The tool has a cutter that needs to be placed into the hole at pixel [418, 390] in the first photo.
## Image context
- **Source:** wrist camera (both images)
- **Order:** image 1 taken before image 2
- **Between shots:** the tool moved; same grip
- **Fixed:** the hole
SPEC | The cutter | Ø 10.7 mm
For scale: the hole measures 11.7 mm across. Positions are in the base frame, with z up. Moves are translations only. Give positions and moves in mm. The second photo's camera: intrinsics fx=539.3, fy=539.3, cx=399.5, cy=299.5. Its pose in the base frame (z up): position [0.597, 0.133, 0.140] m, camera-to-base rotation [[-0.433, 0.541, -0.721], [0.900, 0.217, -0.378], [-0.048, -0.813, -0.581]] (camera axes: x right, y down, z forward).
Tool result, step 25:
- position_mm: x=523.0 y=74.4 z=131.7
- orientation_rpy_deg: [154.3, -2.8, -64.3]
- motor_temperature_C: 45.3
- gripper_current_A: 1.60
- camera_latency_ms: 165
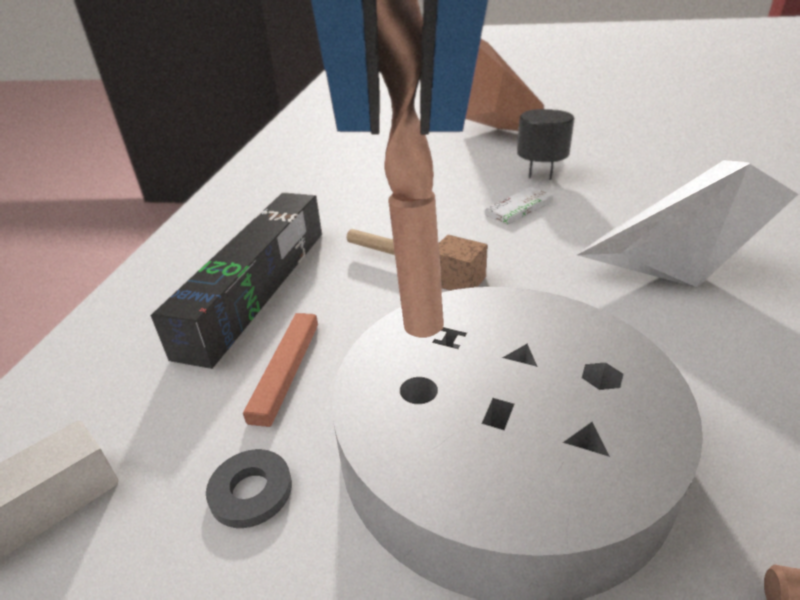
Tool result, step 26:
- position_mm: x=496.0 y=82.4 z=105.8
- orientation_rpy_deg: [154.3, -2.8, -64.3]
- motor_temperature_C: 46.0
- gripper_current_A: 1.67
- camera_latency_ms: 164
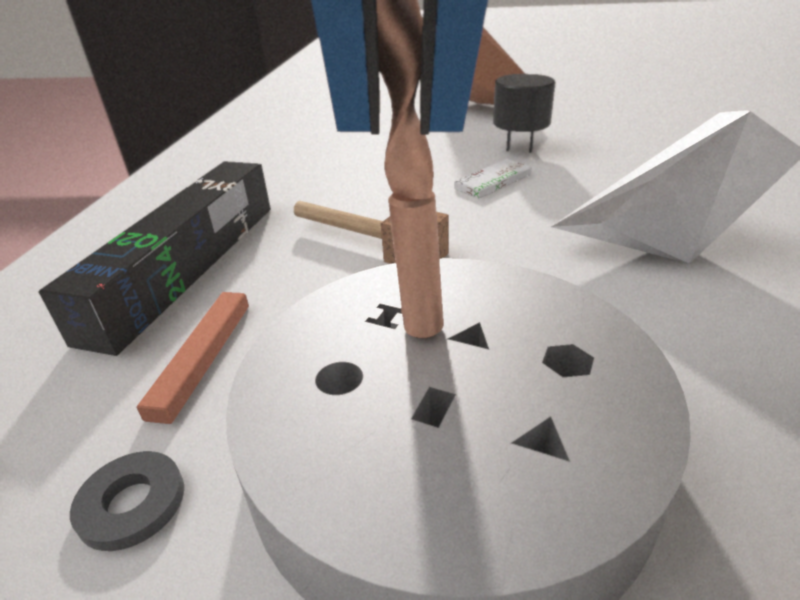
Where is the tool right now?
x=496.0 y=82.4 z=105.8
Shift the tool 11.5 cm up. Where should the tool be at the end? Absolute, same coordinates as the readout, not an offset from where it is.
x=496.0 y=82.4 z=220.8
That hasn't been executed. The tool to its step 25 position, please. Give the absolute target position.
x=523.0 y=74.4 z=131.7
